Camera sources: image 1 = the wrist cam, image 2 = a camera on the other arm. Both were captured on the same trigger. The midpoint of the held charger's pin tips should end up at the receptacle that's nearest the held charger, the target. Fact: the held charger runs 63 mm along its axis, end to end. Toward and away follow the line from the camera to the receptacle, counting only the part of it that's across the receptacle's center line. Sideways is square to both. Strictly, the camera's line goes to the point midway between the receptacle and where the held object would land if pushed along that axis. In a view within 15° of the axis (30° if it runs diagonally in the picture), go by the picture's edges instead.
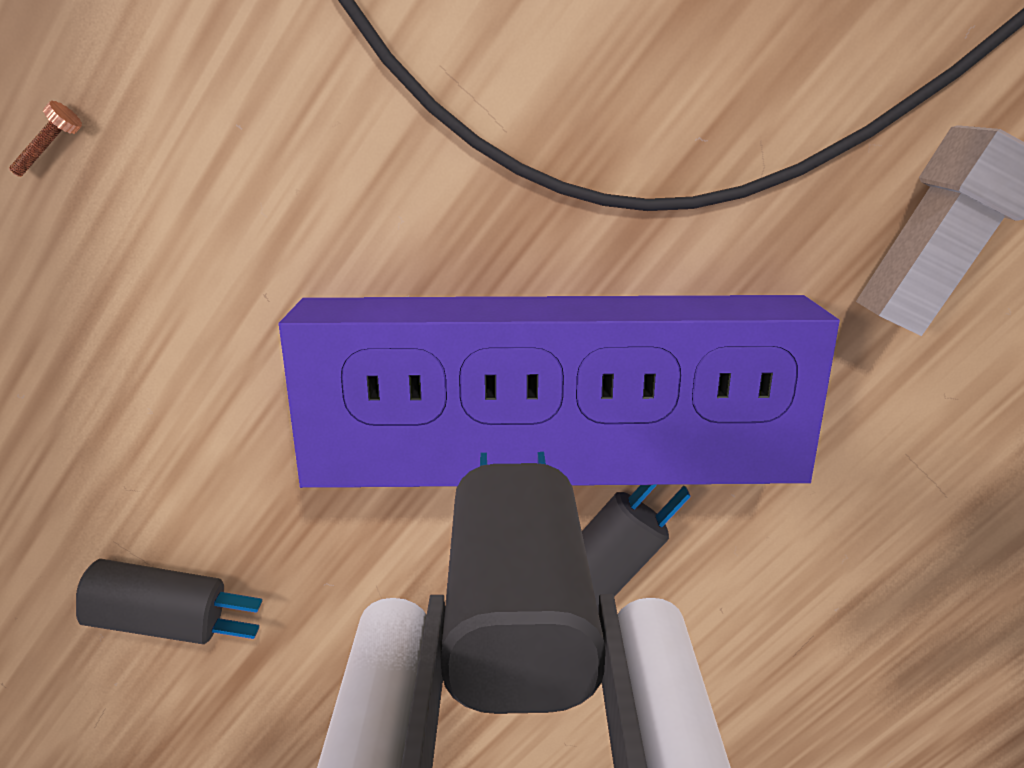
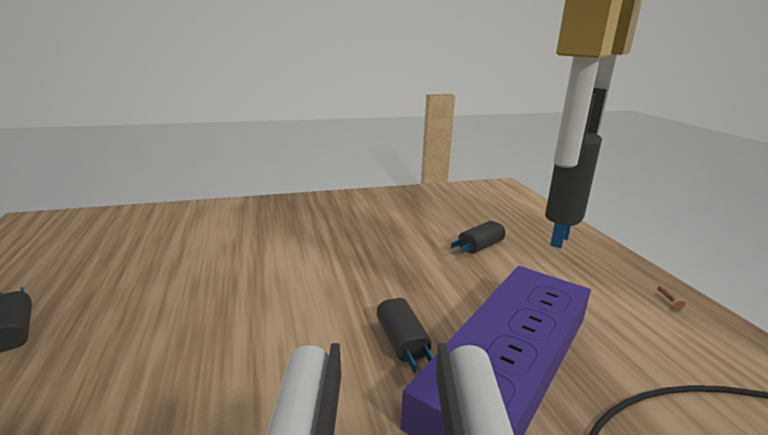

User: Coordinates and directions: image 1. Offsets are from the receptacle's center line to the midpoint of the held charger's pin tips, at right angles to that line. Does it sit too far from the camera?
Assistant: No.

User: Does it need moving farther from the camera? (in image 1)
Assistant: Yes.

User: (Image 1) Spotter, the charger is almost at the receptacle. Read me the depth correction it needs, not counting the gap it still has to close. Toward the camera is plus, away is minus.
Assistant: -6.0 mm
